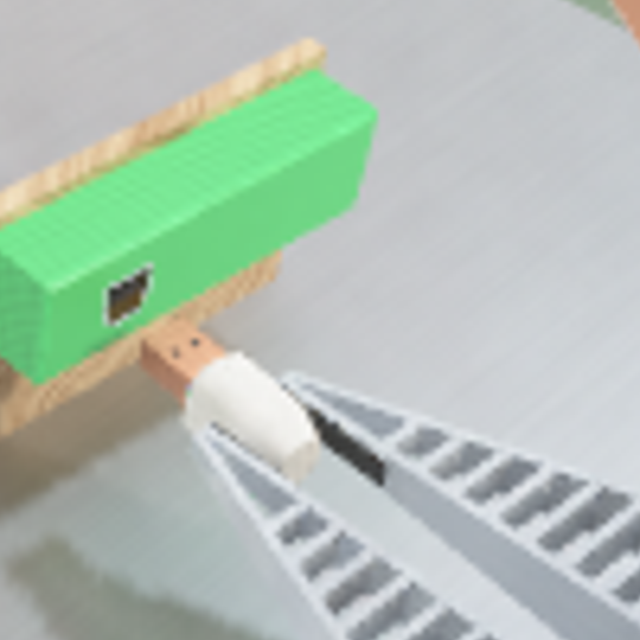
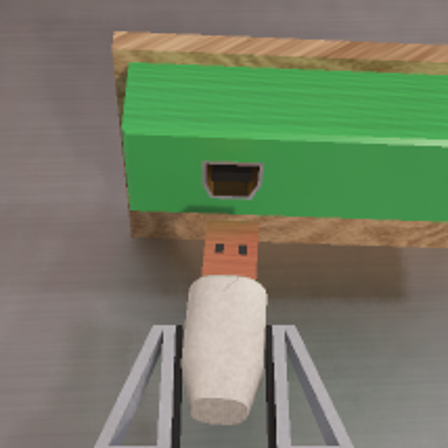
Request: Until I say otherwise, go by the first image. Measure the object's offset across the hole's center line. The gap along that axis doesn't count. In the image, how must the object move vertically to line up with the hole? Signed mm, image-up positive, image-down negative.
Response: +3 mm
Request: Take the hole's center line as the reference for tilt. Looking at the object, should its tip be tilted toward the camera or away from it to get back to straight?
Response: toward
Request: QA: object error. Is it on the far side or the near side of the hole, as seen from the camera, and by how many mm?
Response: Far side, 4 mm
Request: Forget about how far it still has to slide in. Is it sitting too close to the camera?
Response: No
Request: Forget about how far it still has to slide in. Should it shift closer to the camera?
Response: Yes
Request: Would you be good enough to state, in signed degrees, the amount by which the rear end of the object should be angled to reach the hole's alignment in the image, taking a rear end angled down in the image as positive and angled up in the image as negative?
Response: -2°
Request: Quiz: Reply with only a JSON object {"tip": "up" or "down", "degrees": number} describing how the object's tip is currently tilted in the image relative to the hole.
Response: {"tip": "up", "degrees": 2}
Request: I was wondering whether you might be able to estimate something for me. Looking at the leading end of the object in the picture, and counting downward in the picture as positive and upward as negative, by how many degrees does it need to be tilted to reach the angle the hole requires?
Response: +2°
